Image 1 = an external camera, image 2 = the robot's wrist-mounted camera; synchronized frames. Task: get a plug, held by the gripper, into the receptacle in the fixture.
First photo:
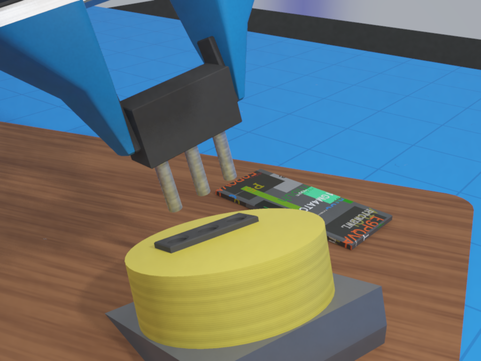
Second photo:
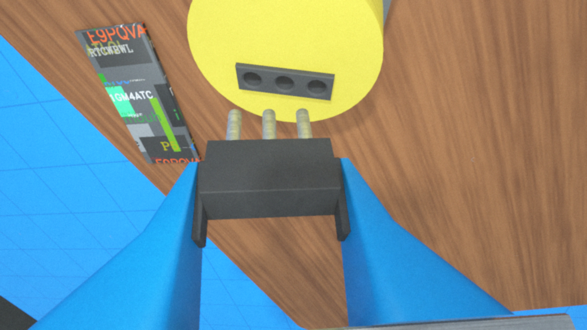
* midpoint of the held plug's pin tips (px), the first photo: (203, 192)
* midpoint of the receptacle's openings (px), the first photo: (207, 228)
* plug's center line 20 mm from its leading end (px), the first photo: (188, 141)
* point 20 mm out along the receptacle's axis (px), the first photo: (196, 171)
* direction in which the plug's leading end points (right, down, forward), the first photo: [0.23, 0.86, 0.45]
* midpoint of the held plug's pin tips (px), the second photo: (268, 113)
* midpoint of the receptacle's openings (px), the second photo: (284, 84)
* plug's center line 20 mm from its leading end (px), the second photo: (270, 153)
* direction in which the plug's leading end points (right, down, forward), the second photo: [-0.07, -0.73, 0.68]
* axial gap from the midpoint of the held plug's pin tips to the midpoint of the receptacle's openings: 1.14 cm
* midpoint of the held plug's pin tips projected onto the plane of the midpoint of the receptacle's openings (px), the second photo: (274, 91)
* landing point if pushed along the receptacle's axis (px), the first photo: (209, 223)

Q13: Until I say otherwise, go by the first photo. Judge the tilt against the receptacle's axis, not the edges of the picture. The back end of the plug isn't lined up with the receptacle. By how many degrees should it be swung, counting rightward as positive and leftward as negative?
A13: +5.1°

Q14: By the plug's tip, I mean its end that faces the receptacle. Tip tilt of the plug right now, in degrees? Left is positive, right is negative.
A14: -5.1°

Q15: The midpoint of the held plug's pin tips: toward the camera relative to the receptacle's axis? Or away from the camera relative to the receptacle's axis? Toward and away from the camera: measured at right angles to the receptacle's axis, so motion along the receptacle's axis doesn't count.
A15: away

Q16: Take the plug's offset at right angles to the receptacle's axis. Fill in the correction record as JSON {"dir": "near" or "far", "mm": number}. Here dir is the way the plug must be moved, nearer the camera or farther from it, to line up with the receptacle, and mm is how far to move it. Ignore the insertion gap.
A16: {"dir": "near", "mm": 5.3}

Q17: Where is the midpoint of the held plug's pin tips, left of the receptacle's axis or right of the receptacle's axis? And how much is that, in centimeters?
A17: 0.12 cm right

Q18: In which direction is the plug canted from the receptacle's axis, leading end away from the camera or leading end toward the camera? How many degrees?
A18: 15.4° away

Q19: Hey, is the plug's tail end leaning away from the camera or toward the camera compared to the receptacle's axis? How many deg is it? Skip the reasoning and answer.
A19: 15.4° toward
